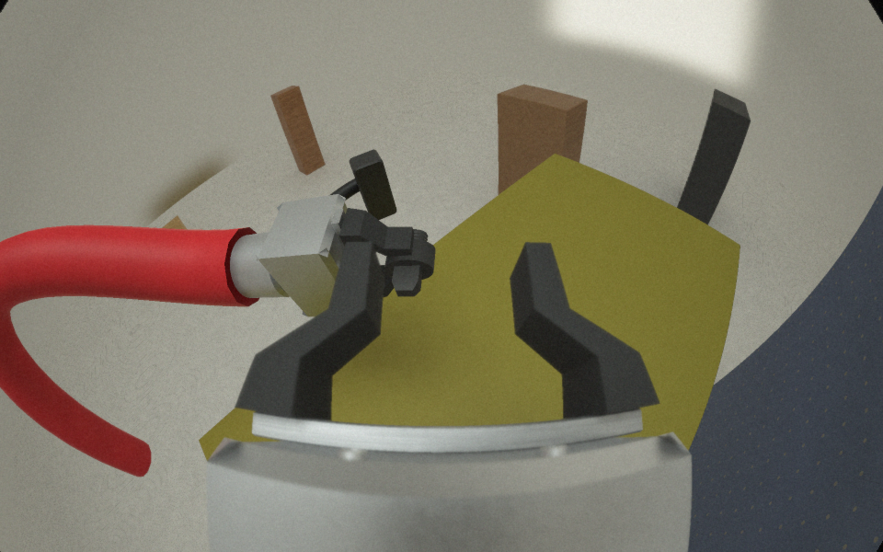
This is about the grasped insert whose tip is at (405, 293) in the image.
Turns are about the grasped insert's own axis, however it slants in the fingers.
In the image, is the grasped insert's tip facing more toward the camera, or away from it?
Toward
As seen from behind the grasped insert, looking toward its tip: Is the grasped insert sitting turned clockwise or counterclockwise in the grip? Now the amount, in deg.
0 degrees
